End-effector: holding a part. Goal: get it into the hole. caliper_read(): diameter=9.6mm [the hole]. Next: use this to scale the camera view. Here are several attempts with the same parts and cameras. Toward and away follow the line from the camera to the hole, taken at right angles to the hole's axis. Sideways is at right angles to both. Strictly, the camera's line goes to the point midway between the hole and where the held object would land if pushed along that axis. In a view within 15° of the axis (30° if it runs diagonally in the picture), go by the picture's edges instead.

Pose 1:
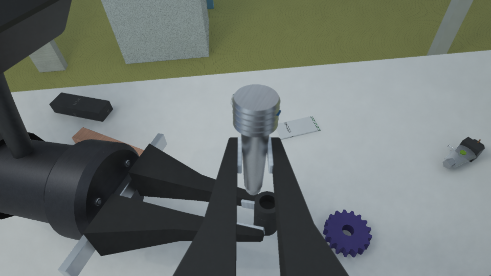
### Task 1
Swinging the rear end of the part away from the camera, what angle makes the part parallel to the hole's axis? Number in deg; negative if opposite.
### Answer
0.0
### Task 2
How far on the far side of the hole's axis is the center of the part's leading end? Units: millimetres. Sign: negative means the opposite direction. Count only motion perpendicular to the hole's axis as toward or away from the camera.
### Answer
2.1
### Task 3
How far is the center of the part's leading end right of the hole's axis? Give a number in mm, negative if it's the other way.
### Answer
-8.5
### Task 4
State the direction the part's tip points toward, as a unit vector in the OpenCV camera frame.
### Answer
[0.00, 0.72, 0.69]

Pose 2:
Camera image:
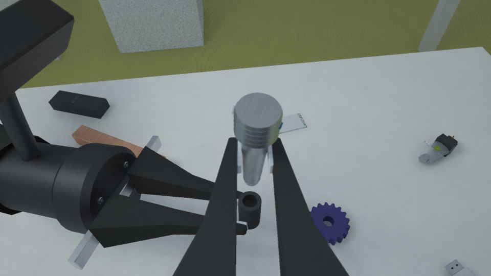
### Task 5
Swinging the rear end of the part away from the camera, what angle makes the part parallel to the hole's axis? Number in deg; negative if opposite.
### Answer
9.5
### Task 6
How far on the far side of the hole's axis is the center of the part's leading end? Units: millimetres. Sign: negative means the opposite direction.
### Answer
-4.6
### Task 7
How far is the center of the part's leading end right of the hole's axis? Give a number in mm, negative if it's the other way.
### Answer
0.3
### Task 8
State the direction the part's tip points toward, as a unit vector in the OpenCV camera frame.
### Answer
[-0.02, 0.56, 0.83]

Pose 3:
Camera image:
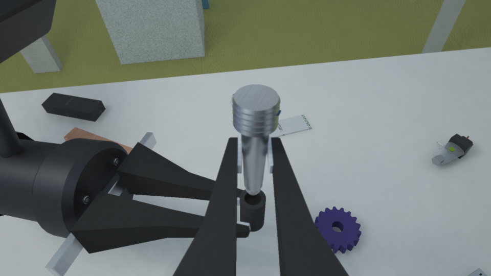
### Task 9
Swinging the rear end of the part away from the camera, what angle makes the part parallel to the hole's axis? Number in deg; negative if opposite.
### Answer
0.0
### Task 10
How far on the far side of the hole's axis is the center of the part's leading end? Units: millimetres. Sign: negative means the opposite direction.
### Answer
0.0
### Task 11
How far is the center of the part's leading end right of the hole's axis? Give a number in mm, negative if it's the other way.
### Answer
0.0
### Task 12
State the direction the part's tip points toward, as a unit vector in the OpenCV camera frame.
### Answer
[0.00, 0.72, 0.69]

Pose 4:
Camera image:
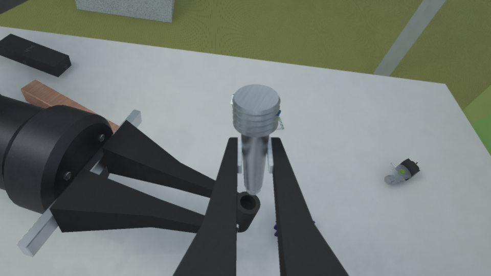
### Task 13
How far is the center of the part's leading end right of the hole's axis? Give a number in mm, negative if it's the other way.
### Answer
-0.4
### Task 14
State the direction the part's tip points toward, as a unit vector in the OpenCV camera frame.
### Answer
[0.00, 0.72, 0.69]

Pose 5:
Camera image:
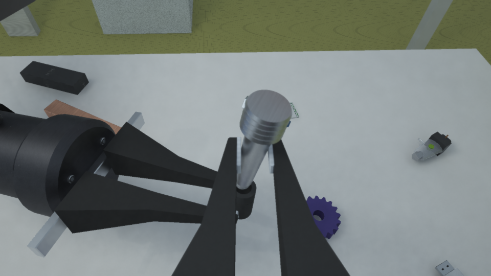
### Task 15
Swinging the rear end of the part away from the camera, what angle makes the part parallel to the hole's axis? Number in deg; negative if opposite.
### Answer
3.2
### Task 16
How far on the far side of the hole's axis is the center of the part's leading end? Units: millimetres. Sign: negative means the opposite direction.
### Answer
-0.6
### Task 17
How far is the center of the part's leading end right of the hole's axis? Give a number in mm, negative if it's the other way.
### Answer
-1.2
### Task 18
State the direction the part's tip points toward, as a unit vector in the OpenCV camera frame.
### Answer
[-0.18, 0.62, 0.77]

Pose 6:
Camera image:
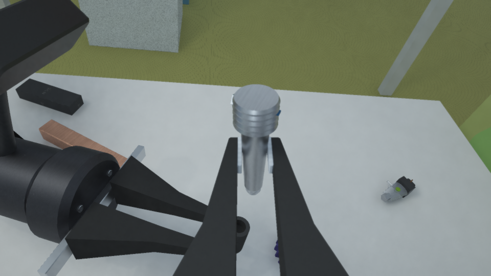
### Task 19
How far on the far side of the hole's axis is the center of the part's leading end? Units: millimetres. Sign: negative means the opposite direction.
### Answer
-2.5
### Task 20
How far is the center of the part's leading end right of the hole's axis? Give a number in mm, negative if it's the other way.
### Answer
1.0
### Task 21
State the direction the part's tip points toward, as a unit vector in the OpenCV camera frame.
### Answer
[0.00, 0.72, 0.69]

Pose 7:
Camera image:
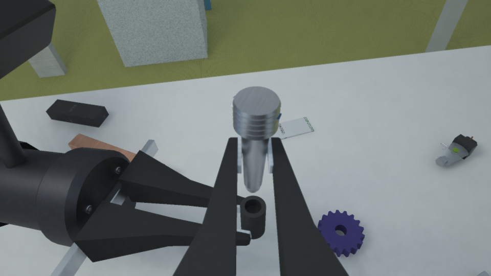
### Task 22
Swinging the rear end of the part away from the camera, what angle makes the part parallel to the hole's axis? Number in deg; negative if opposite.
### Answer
3.2
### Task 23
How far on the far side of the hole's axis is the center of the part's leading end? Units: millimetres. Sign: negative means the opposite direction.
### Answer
4.7
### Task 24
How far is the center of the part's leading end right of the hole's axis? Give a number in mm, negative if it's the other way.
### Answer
-0.2
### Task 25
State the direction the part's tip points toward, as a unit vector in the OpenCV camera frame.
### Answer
[0.00, 0.68, 0.73]

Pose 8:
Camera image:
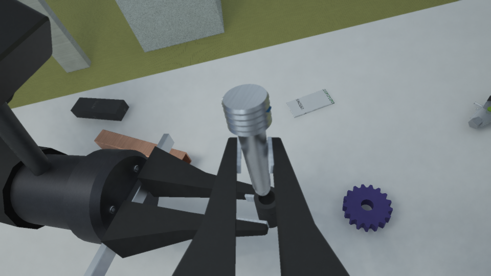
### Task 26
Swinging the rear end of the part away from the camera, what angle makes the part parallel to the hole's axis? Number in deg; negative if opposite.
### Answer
-6.6
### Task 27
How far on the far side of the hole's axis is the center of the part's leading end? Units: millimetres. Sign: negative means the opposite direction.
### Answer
-0.1
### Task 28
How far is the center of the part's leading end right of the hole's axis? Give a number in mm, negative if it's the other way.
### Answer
-1.4
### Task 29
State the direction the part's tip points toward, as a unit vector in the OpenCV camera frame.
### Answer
[0.16, 0.73, 0.66]
